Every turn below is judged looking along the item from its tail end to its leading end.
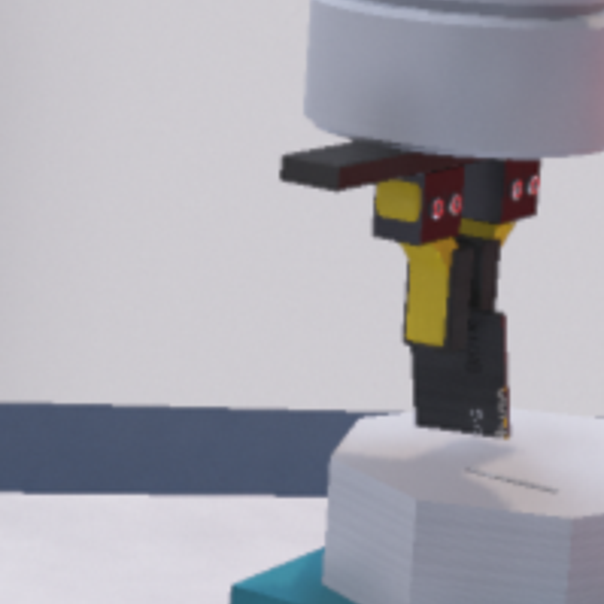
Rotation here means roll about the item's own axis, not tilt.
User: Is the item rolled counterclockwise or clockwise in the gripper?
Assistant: Counterclockwise
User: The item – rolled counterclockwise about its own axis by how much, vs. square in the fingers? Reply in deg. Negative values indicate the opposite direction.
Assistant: 8.7
